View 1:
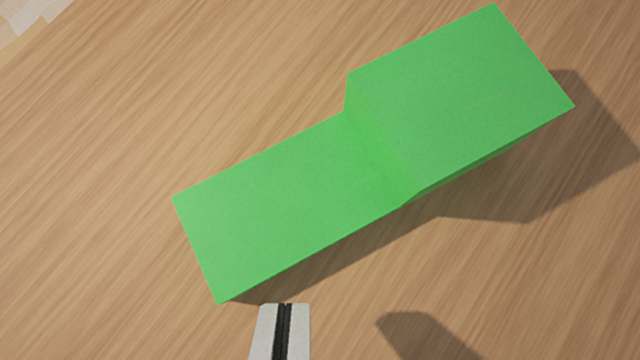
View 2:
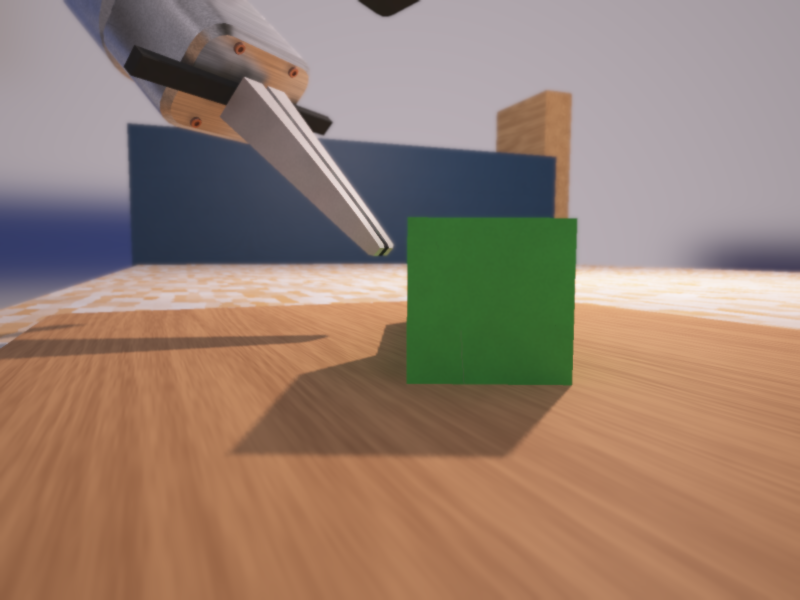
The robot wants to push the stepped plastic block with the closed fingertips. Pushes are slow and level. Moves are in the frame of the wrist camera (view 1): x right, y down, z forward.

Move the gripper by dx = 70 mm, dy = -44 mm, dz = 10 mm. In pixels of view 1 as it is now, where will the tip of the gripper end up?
[530, 141]

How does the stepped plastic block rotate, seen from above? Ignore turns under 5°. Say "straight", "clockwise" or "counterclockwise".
straight

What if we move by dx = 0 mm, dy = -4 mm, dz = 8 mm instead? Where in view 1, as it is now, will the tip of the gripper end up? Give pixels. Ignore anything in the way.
[289, 282]
